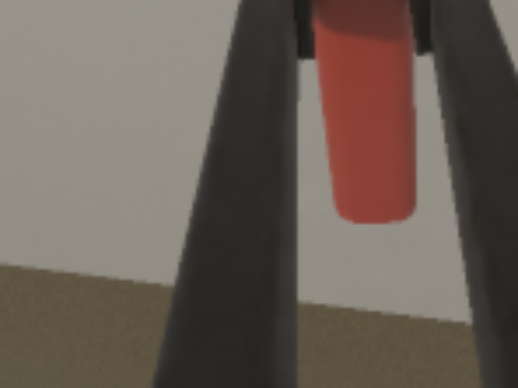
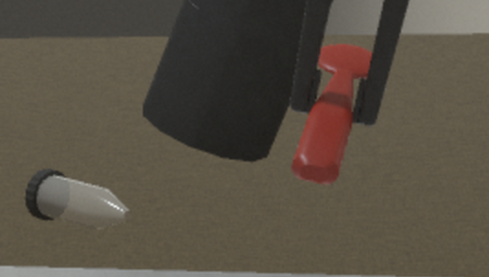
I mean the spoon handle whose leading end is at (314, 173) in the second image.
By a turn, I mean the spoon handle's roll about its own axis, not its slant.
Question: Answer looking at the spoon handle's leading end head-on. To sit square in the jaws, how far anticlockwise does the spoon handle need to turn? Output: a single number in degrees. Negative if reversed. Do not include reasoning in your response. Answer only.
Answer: 0
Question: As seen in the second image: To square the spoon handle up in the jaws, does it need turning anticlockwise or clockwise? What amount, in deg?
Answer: 0°
